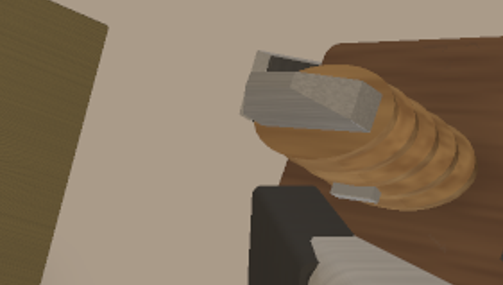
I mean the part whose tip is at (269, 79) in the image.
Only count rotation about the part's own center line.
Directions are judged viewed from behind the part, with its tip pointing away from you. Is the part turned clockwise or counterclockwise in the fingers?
clockwise

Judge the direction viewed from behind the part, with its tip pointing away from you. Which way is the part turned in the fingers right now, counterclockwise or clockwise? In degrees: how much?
clockwise, 17°

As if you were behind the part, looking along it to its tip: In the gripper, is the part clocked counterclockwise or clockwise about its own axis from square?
clockwise

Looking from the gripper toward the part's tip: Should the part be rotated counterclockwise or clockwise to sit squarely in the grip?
counterclockwise
